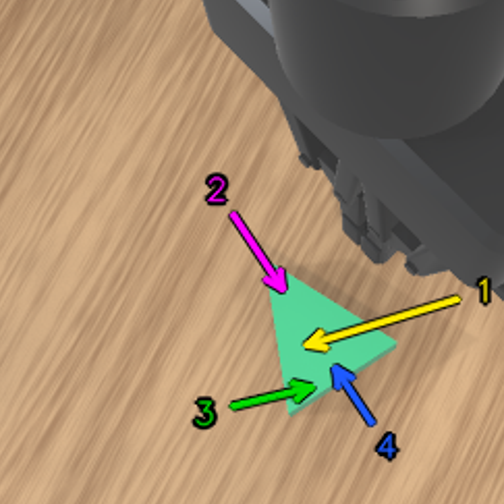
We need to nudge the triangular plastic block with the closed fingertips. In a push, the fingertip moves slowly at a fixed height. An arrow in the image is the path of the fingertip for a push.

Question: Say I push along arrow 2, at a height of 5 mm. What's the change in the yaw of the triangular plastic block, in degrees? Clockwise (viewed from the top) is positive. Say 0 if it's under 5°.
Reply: 0

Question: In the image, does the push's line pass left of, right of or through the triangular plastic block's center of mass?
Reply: Through it

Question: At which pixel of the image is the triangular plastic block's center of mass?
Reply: (317, 340)

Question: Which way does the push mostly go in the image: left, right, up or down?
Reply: down
